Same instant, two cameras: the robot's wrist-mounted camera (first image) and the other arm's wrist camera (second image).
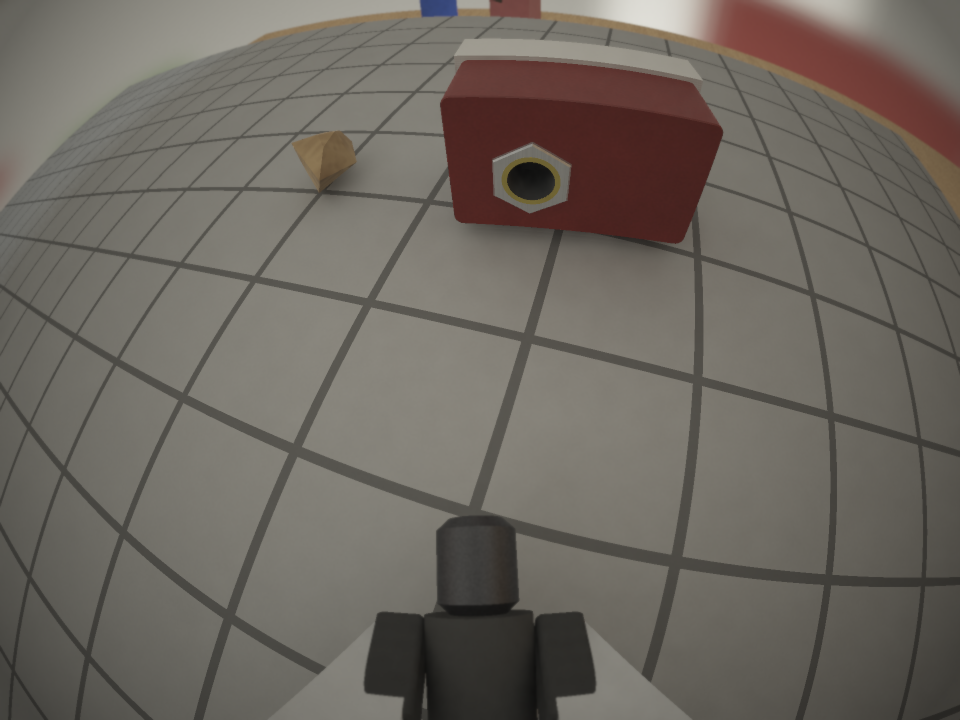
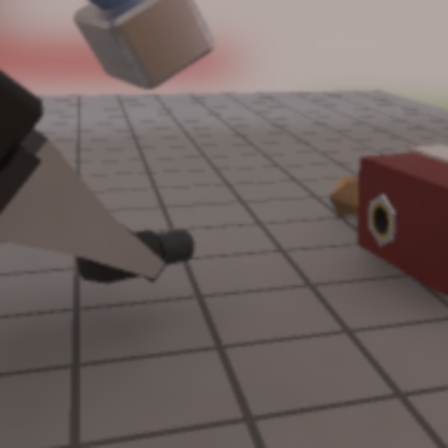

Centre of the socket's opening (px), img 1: (531, 181)
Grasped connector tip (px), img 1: (475, 519)
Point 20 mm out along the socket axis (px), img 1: (525, 235)
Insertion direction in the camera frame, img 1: [0.14, -0.86, 0.49]
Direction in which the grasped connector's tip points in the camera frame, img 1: [-0.03, -0.87, 0.50]
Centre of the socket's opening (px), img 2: (380, 220)
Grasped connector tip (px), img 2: (189, 244)
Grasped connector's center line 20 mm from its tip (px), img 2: (135, 254)
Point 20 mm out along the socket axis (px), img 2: (336, 226)
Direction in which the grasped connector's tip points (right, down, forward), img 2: [0.79, -0.13, 0.60]
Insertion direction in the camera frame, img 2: [0.88, -0.09, 0.46]
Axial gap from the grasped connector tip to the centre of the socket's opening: 0.0777 m
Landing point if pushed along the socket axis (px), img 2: (377, 219)
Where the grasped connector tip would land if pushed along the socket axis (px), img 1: (521, 181)

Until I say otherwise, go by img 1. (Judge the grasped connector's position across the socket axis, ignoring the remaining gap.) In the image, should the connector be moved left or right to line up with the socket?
Right

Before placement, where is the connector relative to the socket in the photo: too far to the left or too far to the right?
It's too far to the left.

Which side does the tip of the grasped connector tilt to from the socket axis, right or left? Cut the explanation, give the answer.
Left

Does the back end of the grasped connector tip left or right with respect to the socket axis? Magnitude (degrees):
10 degrees right

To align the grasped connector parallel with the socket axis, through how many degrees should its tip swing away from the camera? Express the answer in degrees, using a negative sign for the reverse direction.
0

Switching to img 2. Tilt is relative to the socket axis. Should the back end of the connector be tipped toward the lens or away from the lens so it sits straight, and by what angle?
Away from the lens, 9°

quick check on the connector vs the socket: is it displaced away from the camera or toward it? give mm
away from the camera, 2.2 mm
